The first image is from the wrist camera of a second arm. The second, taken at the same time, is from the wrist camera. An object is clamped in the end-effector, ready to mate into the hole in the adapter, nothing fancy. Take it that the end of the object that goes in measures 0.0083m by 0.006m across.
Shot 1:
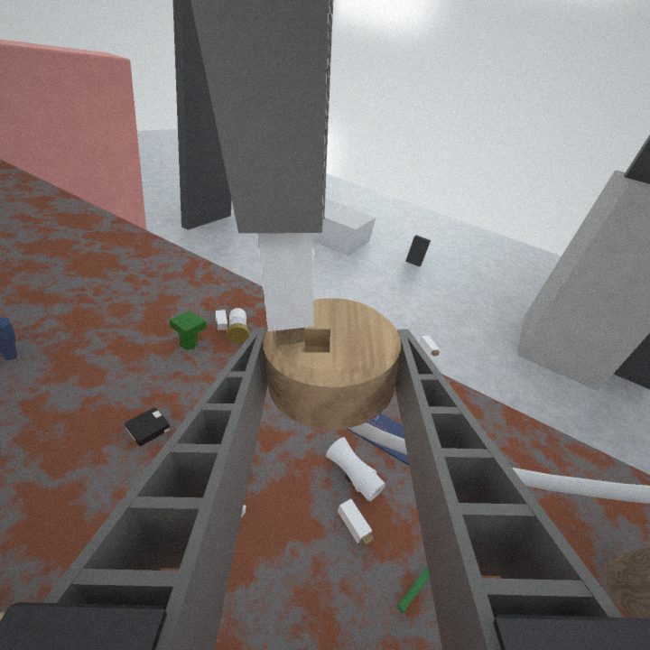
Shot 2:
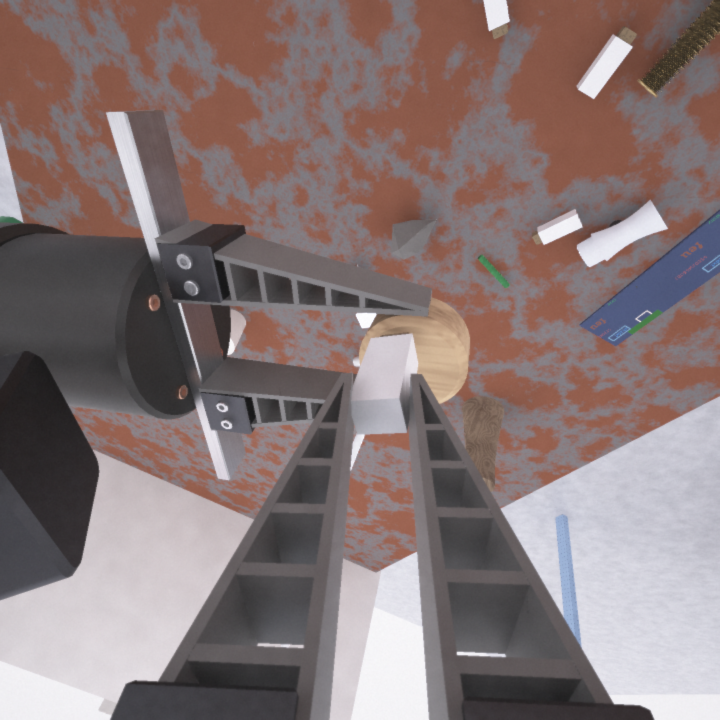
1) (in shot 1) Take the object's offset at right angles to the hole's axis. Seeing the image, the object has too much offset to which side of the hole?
The left
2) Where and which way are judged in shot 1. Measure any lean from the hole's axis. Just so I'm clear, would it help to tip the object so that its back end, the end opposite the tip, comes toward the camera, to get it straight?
Yes
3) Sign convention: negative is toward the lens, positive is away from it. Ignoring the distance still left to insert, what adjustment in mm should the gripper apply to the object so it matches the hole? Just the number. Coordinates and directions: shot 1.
-0.7
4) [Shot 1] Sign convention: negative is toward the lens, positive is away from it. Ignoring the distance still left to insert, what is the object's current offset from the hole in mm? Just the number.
0.7
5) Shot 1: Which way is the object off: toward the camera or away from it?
Away from the camera, 0.7 mm.
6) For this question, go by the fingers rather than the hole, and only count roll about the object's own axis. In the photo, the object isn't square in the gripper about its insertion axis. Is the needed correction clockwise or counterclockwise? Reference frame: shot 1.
Clockwise
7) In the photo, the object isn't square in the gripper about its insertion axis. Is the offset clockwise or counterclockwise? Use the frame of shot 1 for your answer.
Counterclockwise
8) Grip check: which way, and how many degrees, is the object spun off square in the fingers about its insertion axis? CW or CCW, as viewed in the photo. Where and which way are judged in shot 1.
CCW 12.3°
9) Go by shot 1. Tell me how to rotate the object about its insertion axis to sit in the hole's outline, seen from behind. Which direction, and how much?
Clockwise, 12.3 degrees
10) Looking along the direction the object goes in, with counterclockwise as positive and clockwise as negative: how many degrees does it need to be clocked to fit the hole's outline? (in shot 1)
-12.3°
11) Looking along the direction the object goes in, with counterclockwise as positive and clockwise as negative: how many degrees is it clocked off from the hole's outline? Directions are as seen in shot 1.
12.3°
